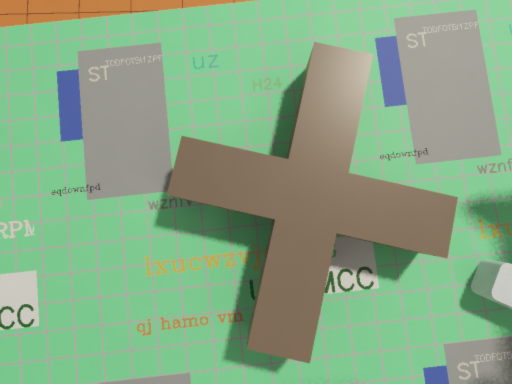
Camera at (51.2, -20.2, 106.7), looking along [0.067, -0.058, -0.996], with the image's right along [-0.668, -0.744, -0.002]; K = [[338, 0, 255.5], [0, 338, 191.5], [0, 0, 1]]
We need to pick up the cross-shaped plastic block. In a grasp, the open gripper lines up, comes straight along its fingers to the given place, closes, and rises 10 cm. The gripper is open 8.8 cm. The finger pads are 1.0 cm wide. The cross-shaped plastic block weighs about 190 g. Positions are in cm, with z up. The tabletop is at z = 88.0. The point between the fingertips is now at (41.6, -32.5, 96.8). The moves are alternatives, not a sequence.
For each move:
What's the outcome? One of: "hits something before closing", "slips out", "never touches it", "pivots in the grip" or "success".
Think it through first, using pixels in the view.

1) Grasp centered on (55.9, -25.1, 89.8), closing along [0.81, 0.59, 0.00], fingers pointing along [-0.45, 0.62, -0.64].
Open fingertips: (181, 72) and (348, 106)
Their height above the table: 1.8 cm
Way in: a finger hits the cross-shaped plastic block at (366, 63).
Answer: hits something before closing

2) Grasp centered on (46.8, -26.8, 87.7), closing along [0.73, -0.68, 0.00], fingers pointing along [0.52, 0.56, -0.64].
Open fingertips: (396, 281) and (393, 125)
Their height above the table: -0.3 cm
Way in: a finger hits the table at (419, 287).
Answer: hits something before closing

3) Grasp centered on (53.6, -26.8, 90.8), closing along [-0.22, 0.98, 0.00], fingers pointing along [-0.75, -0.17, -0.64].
Open fingertips: (271, 166) and (373, 22)
Their height above the table: 2.8 cm
Way in: a finger hits the cross-shaped plastic block at (255, 161).
Answer: hits something before closing
